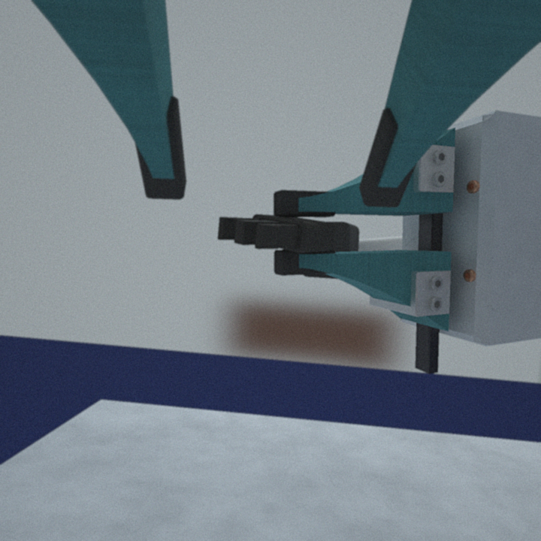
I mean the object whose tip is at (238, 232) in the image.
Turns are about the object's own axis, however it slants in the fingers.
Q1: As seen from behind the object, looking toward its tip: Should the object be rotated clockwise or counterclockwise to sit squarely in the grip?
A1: Clockwise
